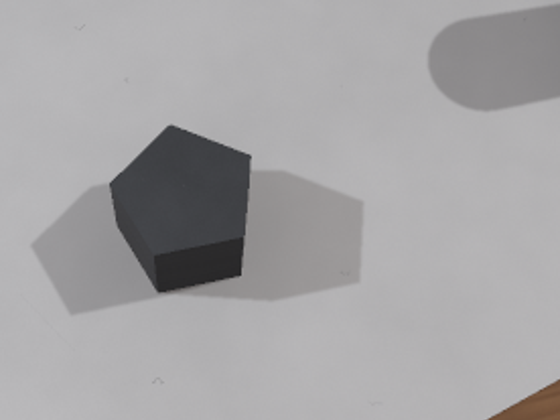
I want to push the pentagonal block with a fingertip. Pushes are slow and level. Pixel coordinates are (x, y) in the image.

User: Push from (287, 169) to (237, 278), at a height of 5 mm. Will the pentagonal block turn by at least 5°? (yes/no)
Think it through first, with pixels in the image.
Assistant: In the image, it goes mostly down.
The center of mass is at (186, 211). Projected to the push's height, it's at (187, 226).
The push's line passes right of the center of mass.
Pushing down, right of the center of mass, turns it clockwise.
Answer: yes
